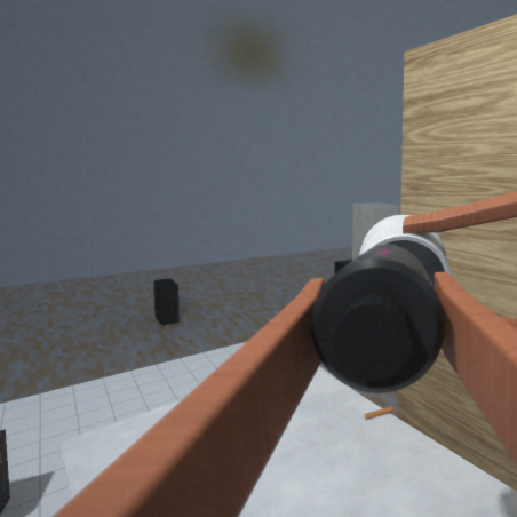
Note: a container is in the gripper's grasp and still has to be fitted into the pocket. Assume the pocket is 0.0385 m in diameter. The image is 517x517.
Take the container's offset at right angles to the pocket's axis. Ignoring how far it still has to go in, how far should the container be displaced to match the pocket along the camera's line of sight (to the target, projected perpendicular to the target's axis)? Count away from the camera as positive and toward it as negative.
+2.3 mm
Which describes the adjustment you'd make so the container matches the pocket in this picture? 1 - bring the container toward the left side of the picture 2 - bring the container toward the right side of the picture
2
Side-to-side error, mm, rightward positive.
-6.2 mm
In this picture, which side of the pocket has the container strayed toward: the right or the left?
It has strayed toward the left.
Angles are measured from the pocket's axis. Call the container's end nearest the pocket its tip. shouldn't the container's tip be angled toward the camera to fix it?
yes
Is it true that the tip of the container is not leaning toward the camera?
Yes
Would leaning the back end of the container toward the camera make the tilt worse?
Yes
